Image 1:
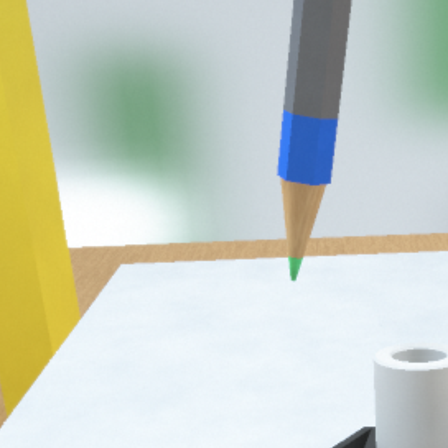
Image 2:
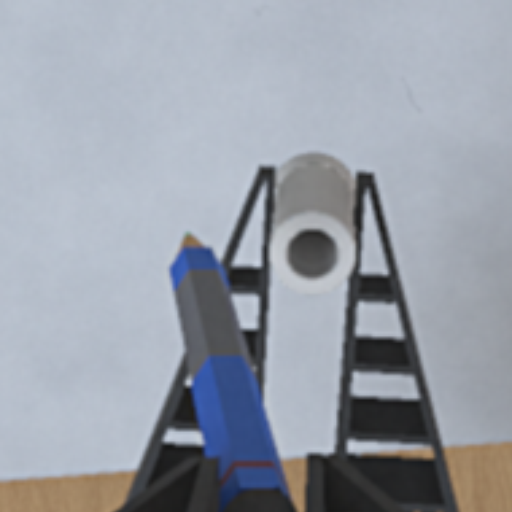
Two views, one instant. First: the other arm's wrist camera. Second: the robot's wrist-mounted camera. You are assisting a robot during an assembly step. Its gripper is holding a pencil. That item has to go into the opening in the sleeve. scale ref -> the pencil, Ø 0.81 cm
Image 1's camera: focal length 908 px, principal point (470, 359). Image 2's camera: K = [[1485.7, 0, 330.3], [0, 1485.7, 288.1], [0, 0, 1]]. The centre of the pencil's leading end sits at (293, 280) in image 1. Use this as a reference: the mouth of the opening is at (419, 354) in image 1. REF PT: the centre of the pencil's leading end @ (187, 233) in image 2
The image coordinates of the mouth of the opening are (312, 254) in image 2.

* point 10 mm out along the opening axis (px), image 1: (418, 290)
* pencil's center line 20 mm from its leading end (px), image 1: (306, 152)
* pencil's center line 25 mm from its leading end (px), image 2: (201, 290)
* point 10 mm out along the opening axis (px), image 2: (312, 270)
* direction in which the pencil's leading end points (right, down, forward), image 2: [-0.17, -0.36, 0.92]
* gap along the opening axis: 11 mm
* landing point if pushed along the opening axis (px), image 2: (193, 217)
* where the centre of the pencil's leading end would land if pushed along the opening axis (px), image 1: (296, 345)
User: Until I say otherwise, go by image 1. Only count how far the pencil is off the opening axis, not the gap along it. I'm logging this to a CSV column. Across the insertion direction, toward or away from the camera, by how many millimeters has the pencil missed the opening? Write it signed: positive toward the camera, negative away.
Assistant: -7
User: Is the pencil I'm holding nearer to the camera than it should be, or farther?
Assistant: It's farther than it should be.
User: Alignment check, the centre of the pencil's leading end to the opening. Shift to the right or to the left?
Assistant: right
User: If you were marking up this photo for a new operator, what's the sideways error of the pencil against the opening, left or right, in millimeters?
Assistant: Left, 19 mm
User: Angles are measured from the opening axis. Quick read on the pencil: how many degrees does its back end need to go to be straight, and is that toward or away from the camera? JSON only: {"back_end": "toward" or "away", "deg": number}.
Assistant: {"back_end": "away", "deg": 5}
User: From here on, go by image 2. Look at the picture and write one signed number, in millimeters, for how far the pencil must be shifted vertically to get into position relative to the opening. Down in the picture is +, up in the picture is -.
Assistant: +6 mm
